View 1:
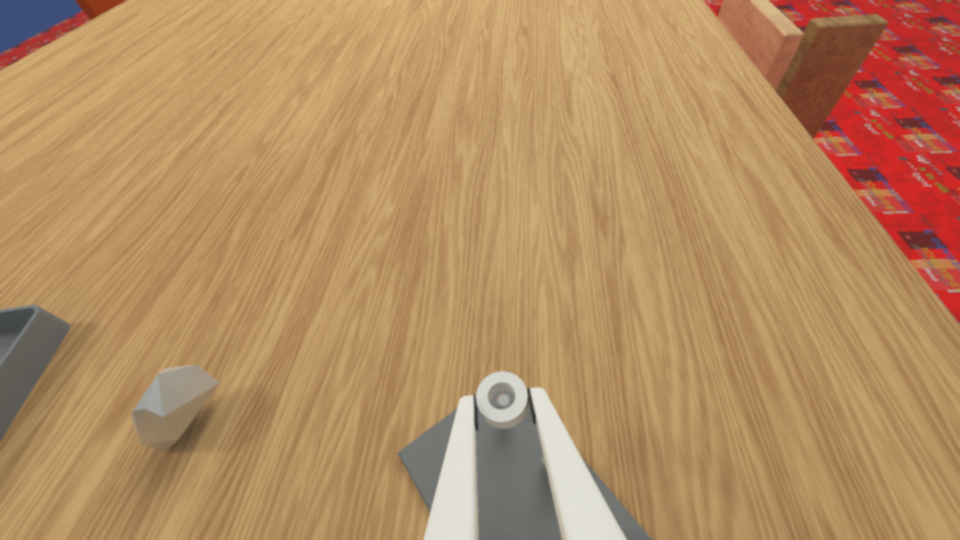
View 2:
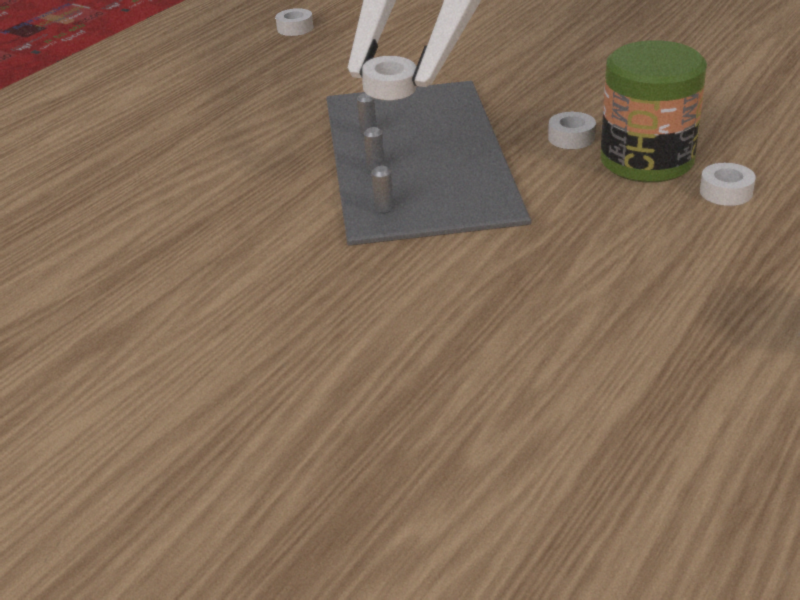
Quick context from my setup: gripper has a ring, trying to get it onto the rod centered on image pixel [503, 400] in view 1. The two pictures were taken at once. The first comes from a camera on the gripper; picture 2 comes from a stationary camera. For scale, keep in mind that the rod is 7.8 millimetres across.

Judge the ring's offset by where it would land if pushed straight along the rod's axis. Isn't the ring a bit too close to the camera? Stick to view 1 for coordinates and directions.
Yes
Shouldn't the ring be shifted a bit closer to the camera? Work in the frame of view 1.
No
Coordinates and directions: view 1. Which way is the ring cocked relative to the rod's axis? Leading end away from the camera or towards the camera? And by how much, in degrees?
towards, 2 degrees
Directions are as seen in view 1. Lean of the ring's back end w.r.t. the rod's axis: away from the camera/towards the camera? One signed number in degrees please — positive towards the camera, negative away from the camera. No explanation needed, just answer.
-2
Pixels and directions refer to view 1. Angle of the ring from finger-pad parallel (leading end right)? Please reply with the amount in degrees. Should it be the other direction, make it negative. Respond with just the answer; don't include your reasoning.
4
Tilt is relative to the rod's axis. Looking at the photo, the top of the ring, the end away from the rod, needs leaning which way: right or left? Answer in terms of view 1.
right
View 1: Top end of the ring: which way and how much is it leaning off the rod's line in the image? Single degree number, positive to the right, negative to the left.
-4°
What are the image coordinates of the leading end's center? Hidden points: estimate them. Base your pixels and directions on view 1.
(503, 403)
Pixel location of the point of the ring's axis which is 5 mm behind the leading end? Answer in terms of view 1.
(502, 398)
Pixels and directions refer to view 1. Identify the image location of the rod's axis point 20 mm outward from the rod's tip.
(501, 383)
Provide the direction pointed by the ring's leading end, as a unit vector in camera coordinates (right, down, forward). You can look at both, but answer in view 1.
[0.17, 0.63, 0.75]
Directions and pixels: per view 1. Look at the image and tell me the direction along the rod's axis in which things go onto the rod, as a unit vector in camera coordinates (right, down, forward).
[0.09, 0.62, 0.78]
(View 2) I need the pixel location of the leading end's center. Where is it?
(389, 87)
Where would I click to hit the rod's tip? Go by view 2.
(381, 168)
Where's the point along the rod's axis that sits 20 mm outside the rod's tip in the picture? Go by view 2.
(377, 122)
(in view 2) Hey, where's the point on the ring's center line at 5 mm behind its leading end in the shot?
(389, 75)
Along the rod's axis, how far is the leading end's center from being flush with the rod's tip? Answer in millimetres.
29.0 mm
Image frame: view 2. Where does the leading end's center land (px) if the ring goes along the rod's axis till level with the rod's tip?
(394, 154)
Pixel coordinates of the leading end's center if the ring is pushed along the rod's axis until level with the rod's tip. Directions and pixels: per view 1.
(506, 425)
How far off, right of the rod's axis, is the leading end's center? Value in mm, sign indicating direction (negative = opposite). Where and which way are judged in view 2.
5.6
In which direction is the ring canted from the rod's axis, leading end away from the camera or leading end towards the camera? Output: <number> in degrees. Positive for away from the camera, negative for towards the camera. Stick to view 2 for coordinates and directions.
3
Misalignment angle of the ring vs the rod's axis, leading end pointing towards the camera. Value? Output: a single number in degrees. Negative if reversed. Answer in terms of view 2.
-3
